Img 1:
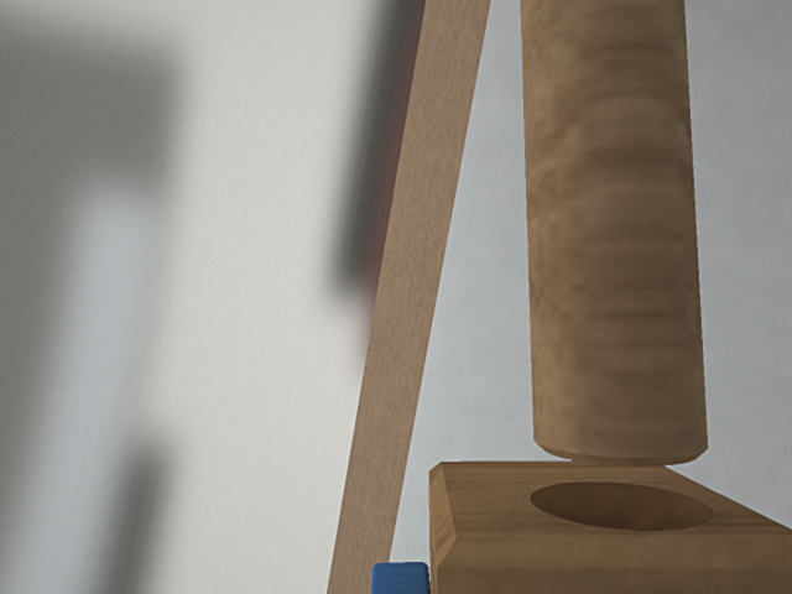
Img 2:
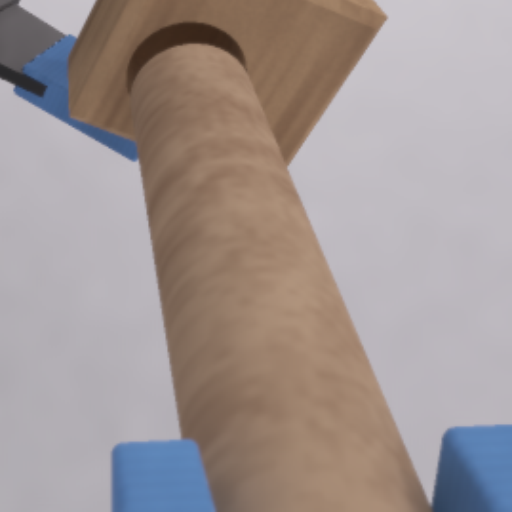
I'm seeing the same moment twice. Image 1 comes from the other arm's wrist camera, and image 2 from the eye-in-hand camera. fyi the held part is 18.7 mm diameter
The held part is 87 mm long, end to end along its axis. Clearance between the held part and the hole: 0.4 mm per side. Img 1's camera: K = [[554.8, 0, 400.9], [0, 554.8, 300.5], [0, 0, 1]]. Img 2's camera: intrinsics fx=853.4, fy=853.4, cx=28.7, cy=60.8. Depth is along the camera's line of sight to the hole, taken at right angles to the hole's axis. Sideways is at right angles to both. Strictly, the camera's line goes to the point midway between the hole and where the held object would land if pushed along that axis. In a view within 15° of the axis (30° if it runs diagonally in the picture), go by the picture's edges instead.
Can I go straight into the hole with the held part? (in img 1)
Yes. It's lined up and straight, so push it straight in.
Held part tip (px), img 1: (616, 450)
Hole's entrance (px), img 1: (616, 502)
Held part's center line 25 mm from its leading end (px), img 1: (607, 236)
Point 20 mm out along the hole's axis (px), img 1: (609, 328)
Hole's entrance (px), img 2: (186, 76)
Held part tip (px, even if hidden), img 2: (189, 94)
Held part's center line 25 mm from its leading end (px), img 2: (216, 188)
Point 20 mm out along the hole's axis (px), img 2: (205, 143)
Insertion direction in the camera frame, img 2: [0.03, -0.46, 0.89]
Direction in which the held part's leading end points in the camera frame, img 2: [0.03, -0.45, 0.89]
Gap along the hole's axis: 6.0 mm
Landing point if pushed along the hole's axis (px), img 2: (184, 76)
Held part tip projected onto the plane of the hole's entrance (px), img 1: (618, 503)
